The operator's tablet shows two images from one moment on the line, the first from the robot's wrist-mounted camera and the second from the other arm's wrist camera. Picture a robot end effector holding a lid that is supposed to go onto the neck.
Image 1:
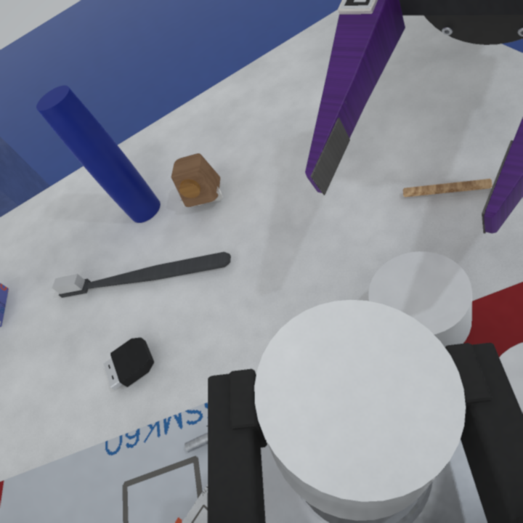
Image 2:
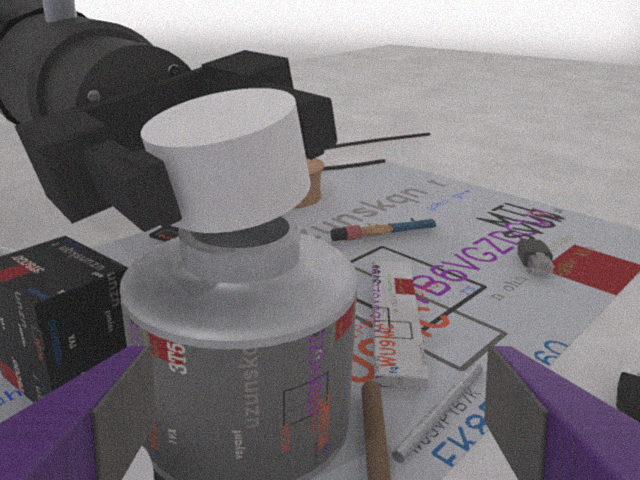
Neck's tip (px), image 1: [356, 453]
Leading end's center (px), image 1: [352, 424]
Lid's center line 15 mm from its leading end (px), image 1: [353, 406]
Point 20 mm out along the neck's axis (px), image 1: [342, 436]
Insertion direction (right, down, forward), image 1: [0.34, 0.56, 0.75]
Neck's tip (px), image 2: [240, 226]
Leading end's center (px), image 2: [239, 195]
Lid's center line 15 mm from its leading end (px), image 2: [228, 153]
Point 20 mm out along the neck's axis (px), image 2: [238, 172]
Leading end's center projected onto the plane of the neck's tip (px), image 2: [240, 232]
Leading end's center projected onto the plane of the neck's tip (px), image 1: [360, 437]
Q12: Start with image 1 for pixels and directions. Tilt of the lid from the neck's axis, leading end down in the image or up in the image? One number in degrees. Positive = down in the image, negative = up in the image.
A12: 0
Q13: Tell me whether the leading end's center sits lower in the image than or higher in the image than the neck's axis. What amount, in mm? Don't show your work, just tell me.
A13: Higher, 5 mm
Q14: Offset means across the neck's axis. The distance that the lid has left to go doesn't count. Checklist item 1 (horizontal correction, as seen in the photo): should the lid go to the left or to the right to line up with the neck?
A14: Left
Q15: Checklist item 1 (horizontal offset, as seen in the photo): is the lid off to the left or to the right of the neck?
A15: Right
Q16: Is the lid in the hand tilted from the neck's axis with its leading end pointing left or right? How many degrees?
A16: Left, 13°
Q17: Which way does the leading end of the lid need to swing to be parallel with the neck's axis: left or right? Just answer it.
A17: Right
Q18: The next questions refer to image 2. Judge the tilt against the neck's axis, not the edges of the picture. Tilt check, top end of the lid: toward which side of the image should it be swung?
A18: Right
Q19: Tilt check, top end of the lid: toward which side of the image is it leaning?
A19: Left
